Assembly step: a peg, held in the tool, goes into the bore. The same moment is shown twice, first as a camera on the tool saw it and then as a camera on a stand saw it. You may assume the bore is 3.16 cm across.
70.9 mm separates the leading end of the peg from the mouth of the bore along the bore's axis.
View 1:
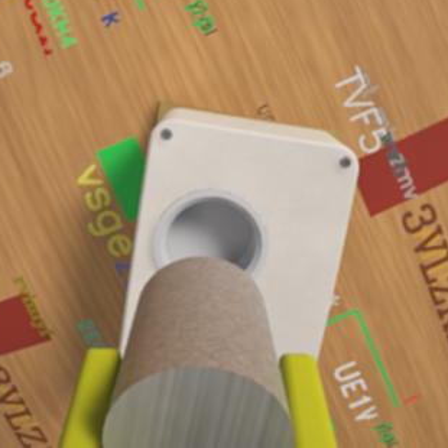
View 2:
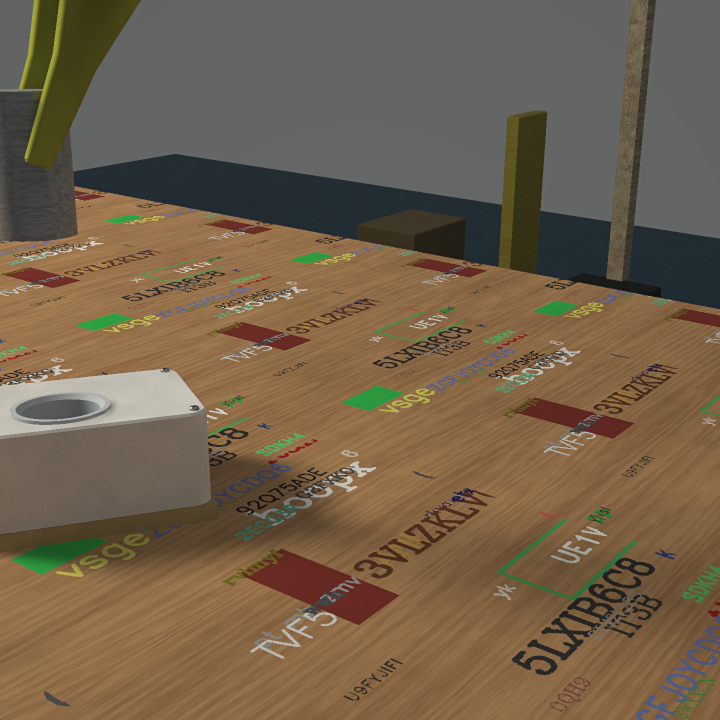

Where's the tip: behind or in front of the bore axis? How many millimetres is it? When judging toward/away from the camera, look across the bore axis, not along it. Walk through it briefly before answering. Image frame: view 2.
View 2: tip at (36, 235), bore at (60, 406)
View 1: tip at (201, 316), bore at (210, 245)
Let g be the gap along the axis, d the offset away from view 2's camera, and s the offset to the right in view 2
s ≈ -3.6 mm
In view 2 it looks 67.0 mm out along the axis: 0.96 g + 0.29 d = 67.0
In view 1 it looks -2.6 mm across the axis (right is positive): 0.97 d - 0.25 s = -2.6
Solving: g = 70.9 mm, d = -3.6 mm
Final answer: 3.6 mm in front
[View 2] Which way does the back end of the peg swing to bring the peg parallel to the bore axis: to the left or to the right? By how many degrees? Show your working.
Tip at (36, 235)
50 mm back along its center line: (25, 103)
If it were straight, that would be at (25, 103)
The difference has a component of 0.0 px to the right
At about 2.75 px/mm, that's 0.0 / 2.75 = 0.0 mm
Its back end leans asin(0.0 / 50) = 0° that way
Final answer: 0°
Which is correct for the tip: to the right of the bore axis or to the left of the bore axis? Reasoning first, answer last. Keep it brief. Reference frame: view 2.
Tip at (36, 235), bore at (60, 406)
Gap along the axis ≈ 70.9 mm
Pushed straight in, it lands at (51, 409)
Its miss has a component of 9.0 px to the left
Scale that way ≈ 2.55 px/mm
Offset = 9.0 / 2.55 = 3.5 mm
Final answer: left
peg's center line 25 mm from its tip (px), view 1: (200, 364)
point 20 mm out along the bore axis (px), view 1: (211, 264)
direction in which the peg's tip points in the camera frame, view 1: [-0.02, -0.02, 1.00]
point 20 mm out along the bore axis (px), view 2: (56, 358)
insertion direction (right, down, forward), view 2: [0.01, 0.97, 0.26]
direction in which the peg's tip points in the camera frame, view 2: [0.01, 0.97, 0.26]
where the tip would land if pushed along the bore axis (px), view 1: (203, 233)
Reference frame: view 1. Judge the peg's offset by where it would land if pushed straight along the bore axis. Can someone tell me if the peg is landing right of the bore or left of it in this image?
It's landing left of it.
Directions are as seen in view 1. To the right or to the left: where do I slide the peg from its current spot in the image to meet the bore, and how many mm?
To the right, 2.7 mm
